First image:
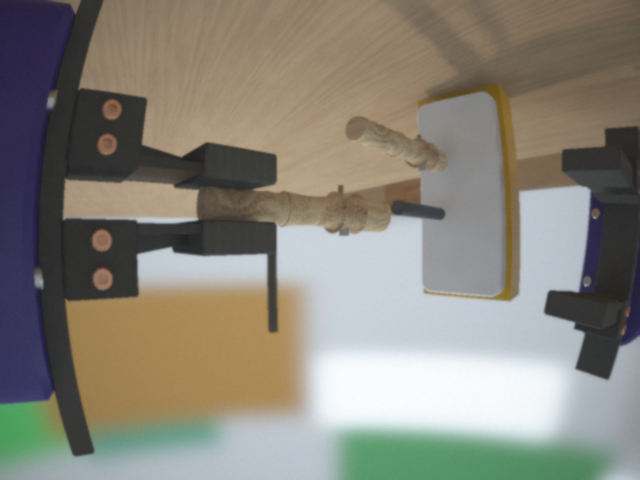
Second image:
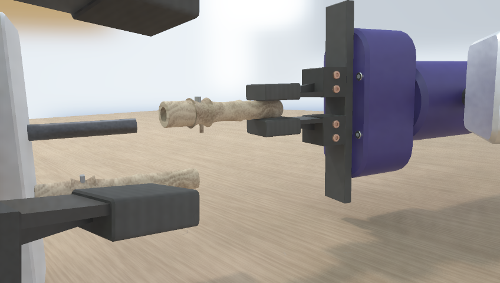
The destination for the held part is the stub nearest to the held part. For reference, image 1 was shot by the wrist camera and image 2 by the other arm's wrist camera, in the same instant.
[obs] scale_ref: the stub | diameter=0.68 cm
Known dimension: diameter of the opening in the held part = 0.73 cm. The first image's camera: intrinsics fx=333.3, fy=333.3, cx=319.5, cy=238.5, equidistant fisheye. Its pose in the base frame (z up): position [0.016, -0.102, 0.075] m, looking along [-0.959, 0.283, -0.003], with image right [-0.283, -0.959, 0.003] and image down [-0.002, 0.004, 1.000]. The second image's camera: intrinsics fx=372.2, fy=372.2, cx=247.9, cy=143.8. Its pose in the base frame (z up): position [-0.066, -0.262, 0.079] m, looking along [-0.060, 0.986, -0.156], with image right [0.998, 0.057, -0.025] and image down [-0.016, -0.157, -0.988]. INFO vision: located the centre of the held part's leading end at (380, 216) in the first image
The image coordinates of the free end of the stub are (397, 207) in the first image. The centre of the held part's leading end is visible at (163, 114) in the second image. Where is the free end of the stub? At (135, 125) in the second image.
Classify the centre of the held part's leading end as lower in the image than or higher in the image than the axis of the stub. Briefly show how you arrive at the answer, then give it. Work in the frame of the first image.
Leading end at (380, 216), stub at (397, 207)
Gap along the axis ≈ 13.0 mm
Pushed straight on, it lands at (397, 217)
Its miss has a component of 9.9 px toward the bottom of the picture
Scale that way ≈ 2.33 px/mm
Offset = 9.9 / 2.33 = 4.2 mm
Answer: lower
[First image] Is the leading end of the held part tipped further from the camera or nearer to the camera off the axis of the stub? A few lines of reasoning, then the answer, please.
If it were straight, the held part would be seen about 36° from end-on
It's seen about 45° from end-on
Its back end leans 45 - 36 = 9° further from the camera, so its leading end points nearer to the camera
Answer: nearer
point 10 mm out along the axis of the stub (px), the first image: (384, 206)
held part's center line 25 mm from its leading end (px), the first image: (329, 212)
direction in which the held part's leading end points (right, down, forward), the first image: [0.82, 0.01, 0.57]
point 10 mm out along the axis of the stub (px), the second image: (157, 124)
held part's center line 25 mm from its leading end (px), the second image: (209, 112)
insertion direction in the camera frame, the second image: [-0.90, 0.09, -0.43]
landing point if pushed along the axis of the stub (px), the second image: (135, 116)
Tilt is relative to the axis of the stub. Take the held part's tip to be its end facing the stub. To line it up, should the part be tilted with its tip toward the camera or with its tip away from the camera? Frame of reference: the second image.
Tilt it 10° with its tip away from the camera.
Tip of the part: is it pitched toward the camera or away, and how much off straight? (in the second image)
Toward, 10°
